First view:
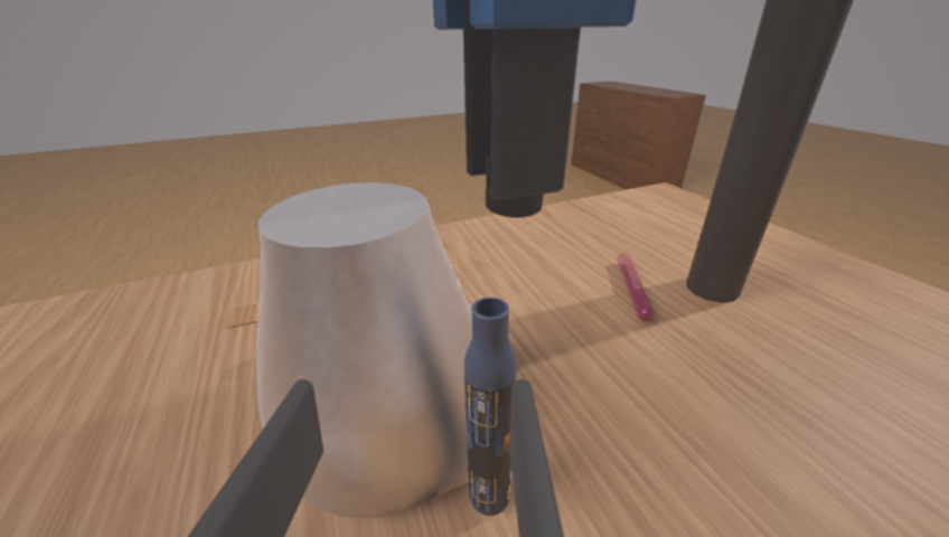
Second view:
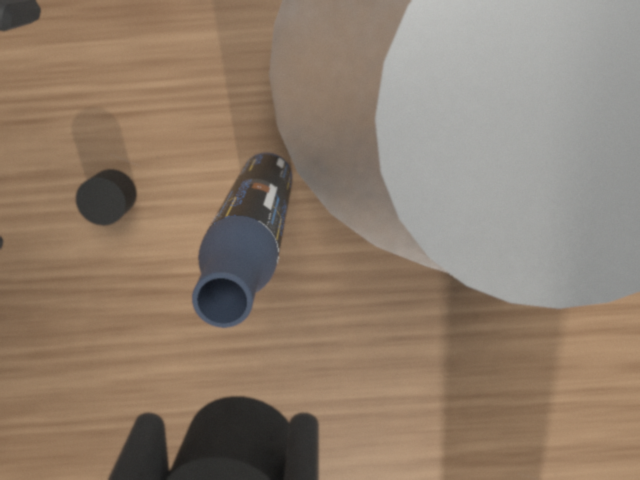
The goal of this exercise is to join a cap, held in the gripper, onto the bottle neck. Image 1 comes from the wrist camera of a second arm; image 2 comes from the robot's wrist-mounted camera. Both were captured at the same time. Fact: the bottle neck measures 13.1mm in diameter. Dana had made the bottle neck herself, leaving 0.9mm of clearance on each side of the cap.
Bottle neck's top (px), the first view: (490, 307)
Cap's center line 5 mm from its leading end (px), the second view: (236, 461)
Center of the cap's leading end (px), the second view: (242, 441)
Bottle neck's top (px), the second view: (222, 301)
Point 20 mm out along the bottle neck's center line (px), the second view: (205, 347)

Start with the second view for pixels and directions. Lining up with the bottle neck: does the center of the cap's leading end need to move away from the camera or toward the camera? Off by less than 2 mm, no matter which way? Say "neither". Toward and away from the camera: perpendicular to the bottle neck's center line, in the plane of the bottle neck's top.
Toward
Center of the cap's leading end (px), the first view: (513, 205)
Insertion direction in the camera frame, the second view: [0.00, -0.33, 0.94]
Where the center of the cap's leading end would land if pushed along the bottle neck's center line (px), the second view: (260, 346)

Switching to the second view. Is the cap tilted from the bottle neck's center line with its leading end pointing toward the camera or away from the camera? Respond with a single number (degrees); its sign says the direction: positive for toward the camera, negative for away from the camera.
2

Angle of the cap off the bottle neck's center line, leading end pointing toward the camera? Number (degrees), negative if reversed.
2

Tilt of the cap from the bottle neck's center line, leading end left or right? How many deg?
Right, 4°
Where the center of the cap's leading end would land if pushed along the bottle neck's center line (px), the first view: (510, 289)

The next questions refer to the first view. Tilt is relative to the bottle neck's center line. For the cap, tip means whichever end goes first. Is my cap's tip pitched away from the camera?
Yes.

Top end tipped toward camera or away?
toward
